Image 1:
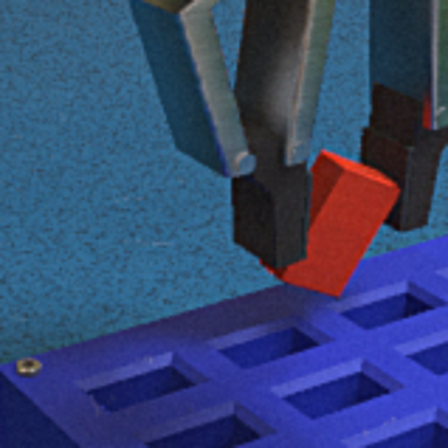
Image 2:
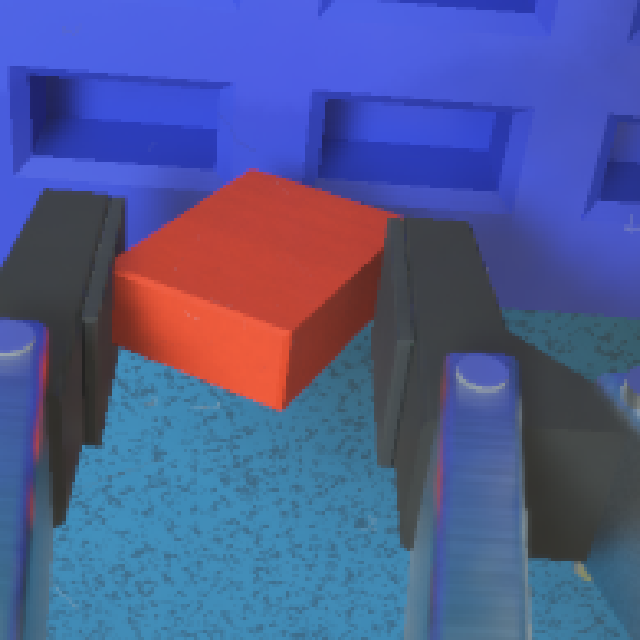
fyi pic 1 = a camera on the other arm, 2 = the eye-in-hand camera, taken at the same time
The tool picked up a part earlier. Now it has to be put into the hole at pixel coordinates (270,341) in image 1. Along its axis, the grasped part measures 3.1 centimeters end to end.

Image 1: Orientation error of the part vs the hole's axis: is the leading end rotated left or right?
Left
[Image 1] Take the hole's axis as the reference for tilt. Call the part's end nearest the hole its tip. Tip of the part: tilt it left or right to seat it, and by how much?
Right by 25°
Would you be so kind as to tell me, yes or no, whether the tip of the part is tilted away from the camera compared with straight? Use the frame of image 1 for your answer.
No
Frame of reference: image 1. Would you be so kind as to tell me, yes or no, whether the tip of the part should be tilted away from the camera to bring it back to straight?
Yes
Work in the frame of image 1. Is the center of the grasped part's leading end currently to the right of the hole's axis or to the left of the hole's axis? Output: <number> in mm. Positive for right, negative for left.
5
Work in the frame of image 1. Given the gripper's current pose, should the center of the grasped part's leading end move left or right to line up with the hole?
Left
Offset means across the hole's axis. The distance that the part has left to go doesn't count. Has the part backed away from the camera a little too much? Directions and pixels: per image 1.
Yes
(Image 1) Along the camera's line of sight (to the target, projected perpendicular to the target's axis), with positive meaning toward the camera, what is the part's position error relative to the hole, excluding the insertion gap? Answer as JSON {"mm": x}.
{"mm": -10}
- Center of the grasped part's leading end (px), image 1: (297, 280)
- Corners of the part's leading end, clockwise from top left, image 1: (259, 264), (314, 280), (335, 297), (280, 281)
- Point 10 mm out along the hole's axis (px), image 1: (273, 303)
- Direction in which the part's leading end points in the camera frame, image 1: [-0.45, 0.86, 0.26]
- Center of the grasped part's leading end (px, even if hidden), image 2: (327, 227)
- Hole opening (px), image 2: (414, 154)
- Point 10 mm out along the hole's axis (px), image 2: (419, 197)
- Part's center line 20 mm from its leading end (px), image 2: (245, 294)
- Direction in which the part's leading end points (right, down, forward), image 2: [0.45, -0.40, 0.79]
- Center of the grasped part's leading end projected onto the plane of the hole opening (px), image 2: (327, 177)
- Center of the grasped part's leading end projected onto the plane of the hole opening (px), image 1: (294, 322)
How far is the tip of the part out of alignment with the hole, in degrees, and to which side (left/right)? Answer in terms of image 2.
26 degrees, right
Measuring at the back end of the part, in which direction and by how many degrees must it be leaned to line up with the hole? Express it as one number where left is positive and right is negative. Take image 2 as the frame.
-26°
